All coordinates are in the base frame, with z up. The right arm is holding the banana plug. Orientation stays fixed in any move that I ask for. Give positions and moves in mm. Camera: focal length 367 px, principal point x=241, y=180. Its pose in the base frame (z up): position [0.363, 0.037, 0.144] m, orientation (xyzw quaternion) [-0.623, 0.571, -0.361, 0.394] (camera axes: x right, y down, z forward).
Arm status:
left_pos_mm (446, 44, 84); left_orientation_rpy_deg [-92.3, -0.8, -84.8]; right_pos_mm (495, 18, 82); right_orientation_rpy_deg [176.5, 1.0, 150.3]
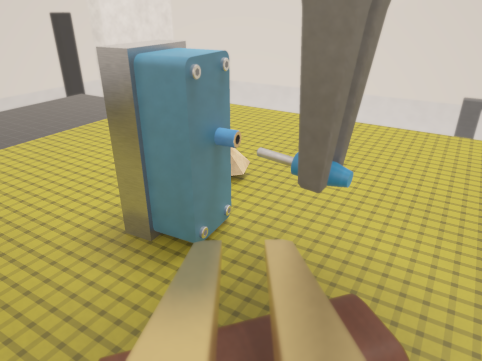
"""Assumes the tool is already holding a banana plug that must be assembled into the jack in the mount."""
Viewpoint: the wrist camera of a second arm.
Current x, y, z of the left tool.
(446, 44, 84)
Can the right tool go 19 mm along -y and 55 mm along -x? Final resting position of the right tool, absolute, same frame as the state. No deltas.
(440, -1, 82)
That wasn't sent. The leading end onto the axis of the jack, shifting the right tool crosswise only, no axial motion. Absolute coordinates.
(498, 17, 85)
